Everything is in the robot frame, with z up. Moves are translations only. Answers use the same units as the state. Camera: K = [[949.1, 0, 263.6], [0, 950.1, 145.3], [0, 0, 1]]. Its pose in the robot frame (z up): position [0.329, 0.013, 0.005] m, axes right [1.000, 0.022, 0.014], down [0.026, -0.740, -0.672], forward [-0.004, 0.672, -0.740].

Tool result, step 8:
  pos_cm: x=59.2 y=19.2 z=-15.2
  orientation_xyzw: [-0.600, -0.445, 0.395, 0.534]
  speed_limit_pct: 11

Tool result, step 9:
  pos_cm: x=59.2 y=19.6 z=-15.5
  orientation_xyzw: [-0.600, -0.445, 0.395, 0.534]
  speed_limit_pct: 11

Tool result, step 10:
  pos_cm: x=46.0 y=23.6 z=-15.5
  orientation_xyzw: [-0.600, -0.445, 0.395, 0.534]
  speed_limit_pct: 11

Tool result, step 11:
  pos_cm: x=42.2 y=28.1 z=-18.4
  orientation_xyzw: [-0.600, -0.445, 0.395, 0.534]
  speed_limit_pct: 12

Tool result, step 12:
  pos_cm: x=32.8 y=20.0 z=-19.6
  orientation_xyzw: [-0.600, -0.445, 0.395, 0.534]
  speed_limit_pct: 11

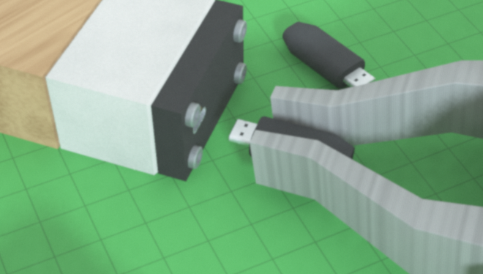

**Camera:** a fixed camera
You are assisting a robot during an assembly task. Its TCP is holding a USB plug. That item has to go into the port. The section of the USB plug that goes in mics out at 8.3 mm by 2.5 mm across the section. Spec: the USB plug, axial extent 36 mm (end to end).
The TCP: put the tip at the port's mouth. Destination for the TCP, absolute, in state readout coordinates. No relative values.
x=31.8 y=20.3 z=-19.5
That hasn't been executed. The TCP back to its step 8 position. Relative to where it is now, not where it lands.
x=26.4 y=-0.8 z=4.4
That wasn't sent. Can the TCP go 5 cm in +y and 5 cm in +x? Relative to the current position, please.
x=5.0 y=5.0 z=0.0
